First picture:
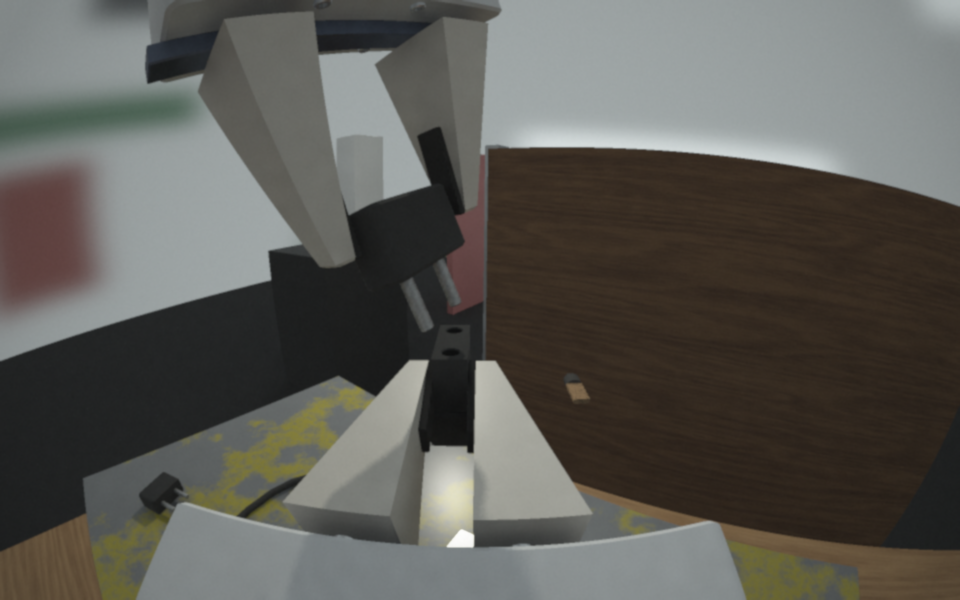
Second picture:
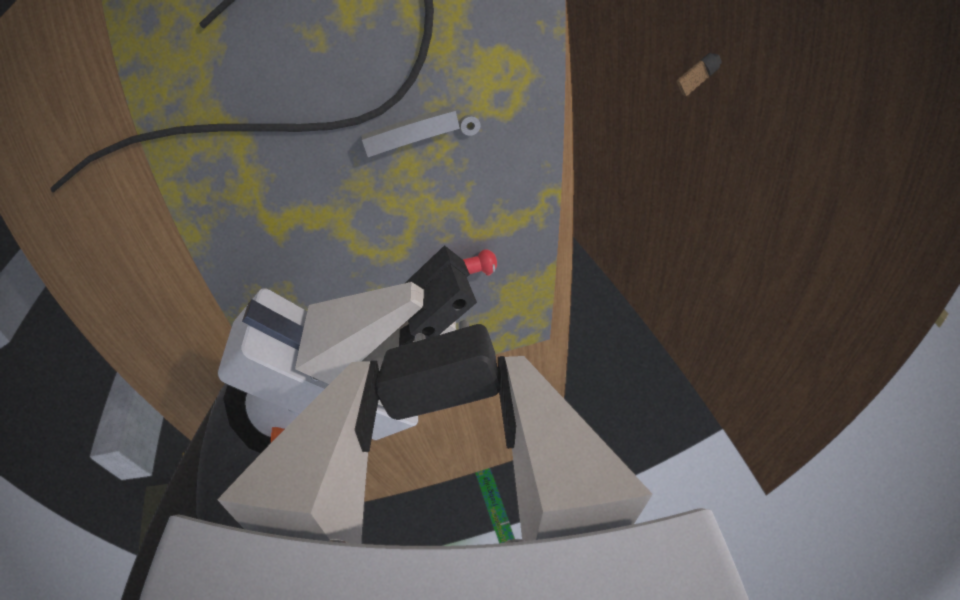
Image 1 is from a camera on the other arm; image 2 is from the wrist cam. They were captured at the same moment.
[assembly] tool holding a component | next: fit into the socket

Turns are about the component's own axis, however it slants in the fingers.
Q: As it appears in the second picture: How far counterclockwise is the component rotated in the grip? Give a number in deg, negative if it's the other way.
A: +16

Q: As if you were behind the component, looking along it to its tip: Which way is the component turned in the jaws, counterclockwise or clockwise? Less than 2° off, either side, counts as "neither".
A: counterclockwise
